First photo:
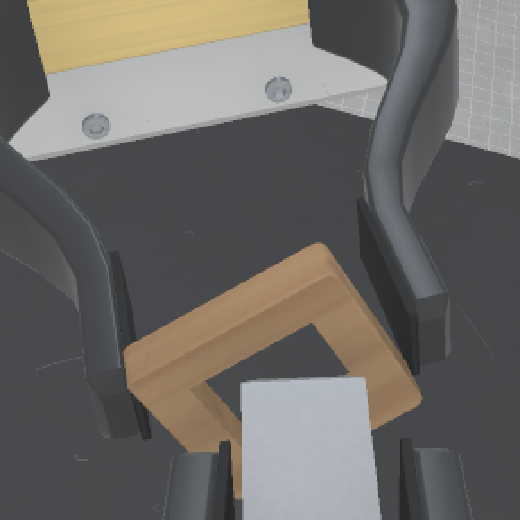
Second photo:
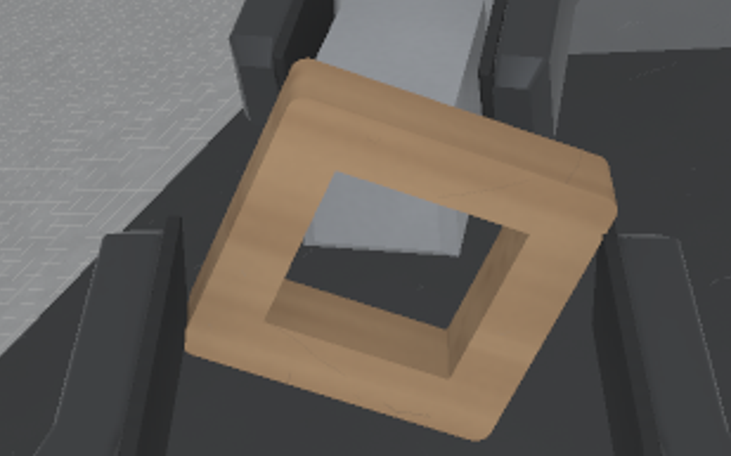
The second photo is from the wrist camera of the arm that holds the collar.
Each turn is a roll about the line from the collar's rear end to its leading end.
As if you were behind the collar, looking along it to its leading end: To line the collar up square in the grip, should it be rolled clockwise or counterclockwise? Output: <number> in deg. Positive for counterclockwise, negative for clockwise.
21.8
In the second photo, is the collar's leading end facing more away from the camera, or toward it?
Away
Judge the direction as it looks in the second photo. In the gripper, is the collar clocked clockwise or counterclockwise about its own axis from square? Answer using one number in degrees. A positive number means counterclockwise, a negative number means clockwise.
-21.8
